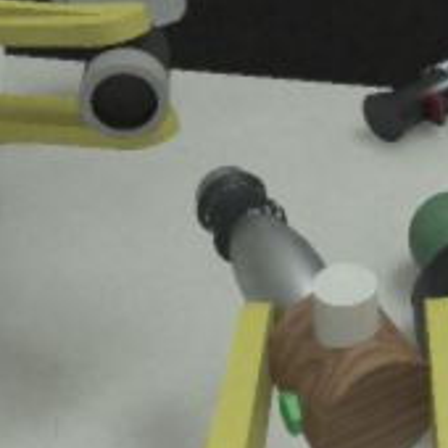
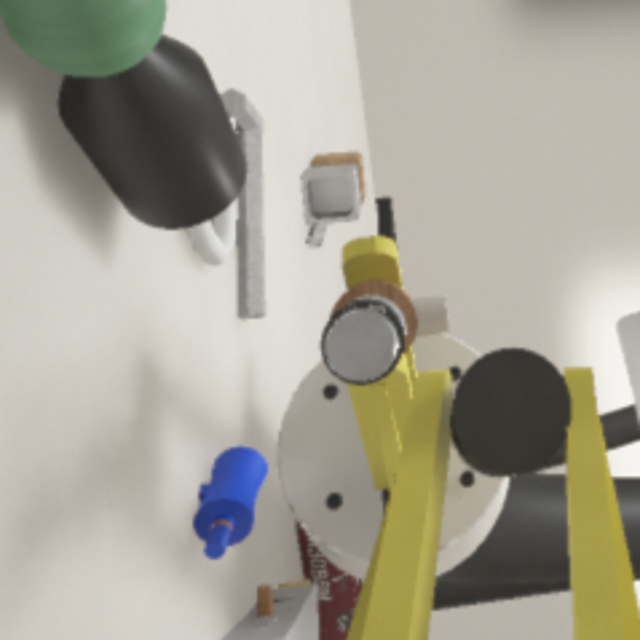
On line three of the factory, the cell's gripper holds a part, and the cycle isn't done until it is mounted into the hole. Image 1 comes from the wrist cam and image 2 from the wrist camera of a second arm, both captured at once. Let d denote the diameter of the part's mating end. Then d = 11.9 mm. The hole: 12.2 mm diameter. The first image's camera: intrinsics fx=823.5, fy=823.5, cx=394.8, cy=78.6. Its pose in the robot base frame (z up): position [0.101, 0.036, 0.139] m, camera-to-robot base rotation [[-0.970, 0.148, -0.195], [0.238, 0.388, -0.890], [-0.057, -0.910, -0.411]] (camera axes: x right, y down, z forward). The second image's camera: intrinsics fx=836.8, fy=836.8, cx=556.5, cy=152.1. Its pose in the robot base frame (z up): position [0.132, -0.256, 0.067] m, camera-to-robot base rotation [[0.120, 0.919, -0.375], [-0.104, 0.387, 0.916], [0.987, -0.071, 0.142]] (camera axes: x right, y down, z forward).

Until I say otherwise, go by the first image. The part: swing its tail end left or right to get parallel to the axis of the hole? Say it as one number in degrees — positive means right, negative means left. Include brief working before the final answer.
Tip at (223, 190)
50 mm back along its center line: (329, 346)
If it were straight, that would be at (242, 370)
The difference has a component of 88.6 px right
At about 6.66 px/mm, that's 88.6 / 6.66 = 13.3 mm
Its tail end leans asin(13.3 / 50) = 15° that way, so its tip points left
=> -15
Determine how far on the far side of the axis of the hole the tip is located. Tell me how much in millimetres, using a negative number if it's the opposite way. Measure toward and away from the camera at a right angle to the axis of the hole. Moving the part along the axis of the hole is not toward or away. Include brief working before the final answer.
Tip at (223, 190), hole at (124, 102)
Gap along the axis ≈ 1.7 mm
Pushed straight in, it lands at (222, 186)
Its miss has a component of 87.0 px farther from the camera
Scale that way ≈ 4.48 px/mm
Offset = 87.0 / 4.48 = 19.4 mm
=> 19.4
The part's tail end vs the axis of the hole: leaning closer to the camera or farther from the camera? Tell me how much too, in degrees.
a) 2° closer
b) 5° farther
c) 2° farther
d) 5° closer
a
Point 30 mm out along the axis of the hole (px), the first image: (115, 186)
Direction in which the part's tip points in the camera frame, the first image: [-0.49, -0.37, 0.79]
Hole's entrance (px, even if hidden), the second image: (500, 424)
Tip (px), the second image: (361, 346)
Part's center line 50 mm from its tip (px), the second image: (373, 324)
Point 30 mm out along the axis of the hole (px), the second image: (489, 438)
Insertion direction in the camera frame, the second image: [0.13, -0.39, -0.91]
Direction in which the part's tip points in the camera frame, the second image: [0.17, -0.13, -0.98]
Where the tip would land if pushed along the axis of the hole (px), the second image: (360, 344)
